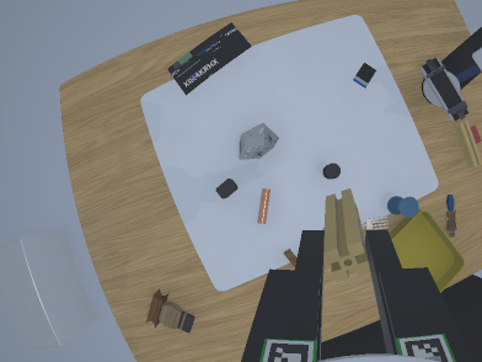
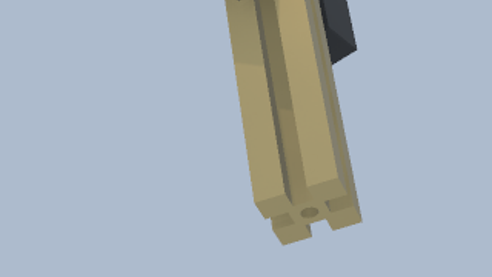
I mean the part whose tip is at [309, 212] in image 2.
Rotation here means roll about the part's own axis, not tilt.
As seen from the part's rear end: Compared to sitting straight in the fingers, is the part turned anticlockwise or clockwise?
anticlockwise

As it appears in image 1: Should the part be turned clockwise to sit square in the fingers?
yes

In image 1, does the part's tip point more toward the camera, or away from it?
away

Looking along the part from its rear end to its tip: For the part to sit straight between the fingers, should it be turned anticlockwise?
no

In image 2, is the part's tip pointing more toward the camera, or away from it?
toward
